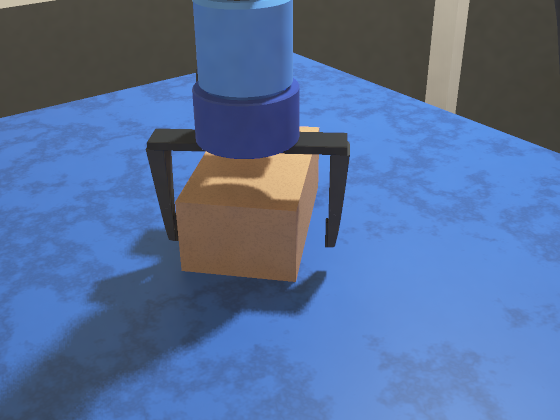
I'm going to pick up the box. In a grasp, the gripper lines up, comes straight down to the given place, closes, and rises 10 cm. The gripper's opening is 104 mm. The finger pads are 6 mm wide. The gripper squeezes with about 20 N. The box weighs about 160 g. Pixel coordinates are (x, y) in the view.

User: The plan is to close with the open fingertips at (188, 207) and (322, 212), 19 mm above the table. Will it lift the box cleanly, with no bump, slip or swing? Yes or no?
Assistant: Yes
